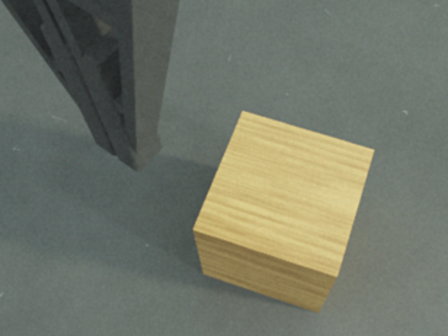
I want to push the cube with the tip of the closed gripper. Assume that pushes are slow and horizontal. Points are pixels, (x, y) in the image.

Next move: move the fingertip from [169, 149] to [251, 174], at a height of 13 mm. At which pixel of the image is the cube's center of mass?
[282, 216]

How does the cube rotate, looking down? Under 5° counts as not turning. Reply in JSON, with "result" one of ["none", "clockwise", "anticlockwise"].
{"result": "clockwise"}
